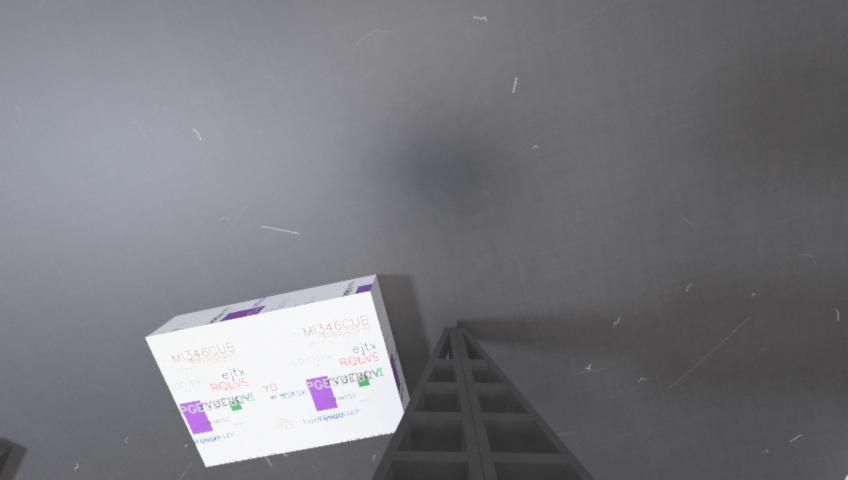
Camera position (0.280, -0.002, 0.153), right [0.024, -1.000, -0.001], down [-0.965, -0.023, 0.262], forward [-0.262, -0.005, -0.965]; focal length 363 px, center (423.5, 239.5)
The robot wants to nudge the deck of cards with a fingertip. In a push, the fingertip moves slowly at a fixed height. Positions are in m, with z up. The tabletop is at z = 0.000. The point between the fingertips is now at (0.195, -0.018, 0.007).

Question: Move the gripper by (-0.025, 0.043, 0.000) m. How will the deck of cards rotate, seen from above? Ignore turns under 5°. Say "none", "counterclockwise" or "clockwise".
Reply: clockwise

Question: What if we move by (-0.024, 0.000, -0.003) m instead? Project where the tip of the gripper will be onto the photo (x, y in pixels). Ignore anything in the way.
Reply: (451, 378)
